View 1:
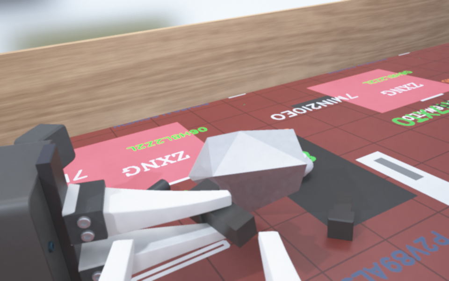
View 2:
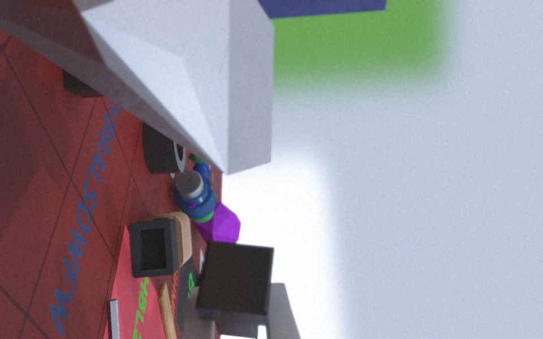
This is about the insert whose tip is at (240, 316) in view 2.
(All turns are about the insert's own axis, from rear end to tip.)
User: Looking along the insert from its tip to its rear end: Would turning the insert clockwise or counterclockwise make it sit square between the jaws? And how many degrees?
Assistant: clockwise, 10 degrees
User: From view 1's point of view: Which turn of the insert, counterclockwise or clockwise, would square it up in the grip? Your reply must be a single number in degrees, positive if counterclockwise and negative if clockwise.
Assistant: -10
